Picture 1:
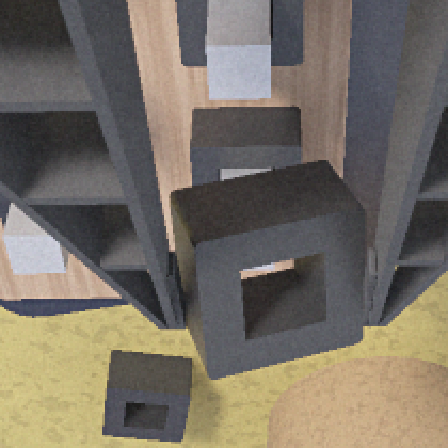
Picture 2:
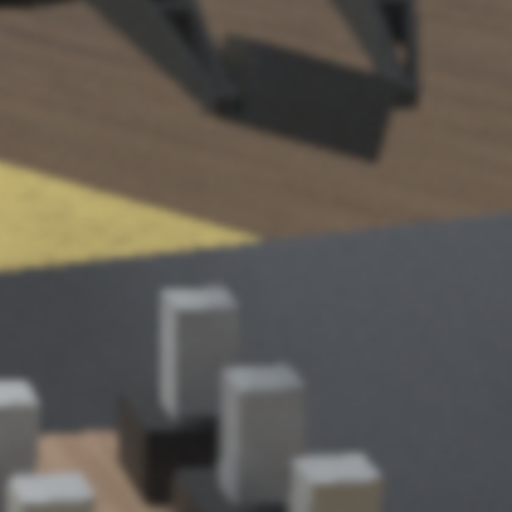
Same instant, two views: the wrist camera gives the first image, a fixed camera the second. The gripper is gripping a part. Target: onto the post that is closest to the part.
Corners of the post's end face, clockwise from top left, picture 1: (205, 45), (270, 44), (271, 98), (209, 99)
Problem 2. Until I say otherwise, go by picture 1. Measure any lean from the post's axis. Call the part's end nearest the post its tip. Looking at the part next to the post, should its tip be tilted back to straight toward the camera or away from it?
Its tip should be tilted back toward the camera.
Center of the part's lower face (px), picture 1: (254, 243)
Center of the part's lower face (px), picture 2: (288, 139)
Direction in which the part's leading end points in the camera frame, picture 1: [-0.32, -0.59, 0.74]
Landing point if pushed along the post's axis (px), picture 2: (281, 380)
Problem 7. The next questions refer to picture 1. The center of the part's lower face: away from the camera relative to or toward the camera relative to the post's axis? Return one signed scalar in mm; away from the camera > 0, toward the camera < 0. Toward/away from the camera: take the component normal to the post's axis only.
+1.9
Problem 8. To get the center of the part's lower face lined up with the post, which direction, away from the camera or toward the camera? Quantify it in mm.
1.9 mm toward
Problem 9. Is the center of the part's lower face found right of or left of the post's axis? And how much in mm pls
3.0 mm right
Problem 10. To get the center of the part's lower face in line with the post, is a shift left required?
Yes
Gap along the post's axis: 46.2 mm
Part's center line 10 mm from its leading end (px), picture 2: (303, 87)
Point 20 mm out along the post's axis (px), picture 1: (238, 136)
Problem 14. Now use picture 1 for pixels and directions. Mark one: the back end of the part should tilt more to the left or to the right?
left
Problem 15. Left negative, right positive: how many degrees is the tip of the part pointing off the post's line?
-18°
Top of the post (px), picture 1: (239, 72)
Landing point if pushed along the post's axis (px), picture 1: (254, 81)
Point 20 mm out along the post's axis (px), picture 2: (266, 274)
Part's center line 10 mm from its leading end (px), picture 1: (272, 275)
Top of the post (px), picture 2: (263, 377)
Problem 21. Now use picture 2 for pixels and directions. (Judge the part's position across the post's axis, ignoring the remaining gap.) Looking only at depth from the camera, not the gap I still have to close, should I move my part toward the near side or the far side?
Toward the far side.
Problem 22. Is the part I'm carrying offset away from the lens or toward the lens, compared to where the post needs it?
It's offset toward the lens.
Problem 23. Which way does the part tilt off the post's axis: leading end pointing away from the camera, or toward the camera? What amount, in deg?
15 degrees toward
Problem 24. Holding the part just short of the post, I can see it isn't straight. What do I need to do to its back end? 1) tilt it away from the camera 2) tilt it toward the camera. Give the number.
2
